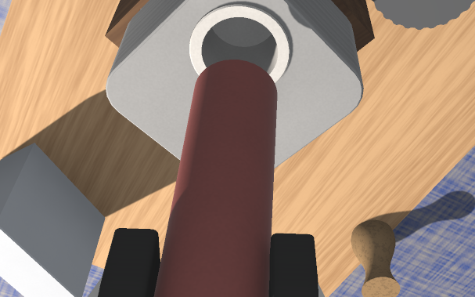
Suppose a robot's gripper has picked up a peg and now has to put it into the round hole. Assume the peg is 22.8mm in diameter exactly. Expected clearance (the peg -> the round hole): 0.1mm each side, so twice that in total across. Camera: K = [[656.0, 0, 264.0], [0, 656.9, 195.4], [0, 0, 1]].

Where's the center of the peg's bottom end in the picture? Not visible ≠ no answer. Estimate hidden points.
(236, 90)

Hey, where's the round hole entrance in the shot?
(239, 52)

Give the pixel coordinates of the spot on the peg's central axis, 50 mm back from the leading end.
(220, 225)

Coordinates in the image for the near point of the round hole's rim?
(243, 17)

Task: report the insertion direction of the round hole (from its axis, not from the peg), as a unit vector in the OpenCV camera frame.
[0.02, -0.65, 0.76]

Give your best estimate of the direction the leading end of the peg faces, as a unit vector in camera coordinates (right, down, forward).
[0.04, -0.71, 0.70]

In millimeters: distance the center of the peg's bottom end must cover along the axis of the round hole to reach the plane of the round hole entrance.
21.3 mm

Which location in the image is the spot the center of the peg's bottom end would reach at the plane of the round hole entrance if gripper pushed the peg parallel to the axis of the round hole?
(239, 52)

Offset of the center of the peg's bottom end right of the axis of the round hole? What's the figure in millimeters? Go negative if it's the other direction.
0.0

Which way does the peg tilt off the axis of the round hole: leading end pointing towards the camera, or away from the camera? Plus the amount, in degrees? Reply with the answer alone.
towards, 5°

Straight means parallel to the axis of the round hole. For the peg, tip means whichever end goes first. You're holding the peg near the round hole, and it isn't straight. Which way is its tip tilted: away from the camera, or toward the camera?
toward

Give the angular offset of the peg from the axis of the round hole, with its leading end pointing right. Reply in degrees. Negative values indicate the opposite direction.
1

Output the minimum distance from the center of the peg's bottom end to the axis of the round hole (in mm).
0.0 mm
